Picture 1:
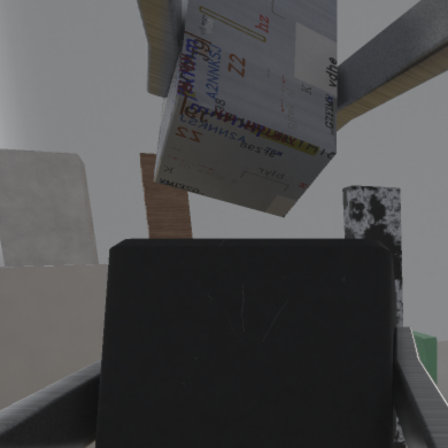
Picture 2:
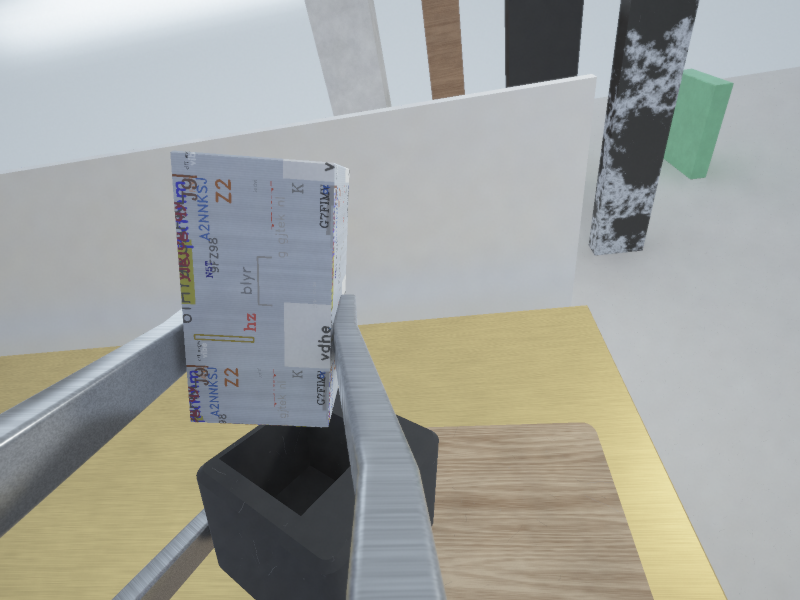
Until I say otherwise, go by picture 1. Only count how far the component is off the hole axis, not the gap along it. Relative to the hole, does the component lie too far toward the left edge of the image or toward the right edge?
It lies too far toward the left edge.
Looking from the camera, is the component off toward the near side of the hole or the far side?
Near side
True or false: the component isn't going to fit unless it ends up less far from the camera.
False
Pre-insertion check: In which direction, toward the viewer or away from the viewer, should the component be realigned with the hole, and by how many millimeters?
Away from the viewer, 4 mm
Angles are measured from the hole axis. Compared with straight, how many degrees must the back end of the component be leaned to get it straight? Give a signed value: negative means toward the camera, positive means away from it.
-9°
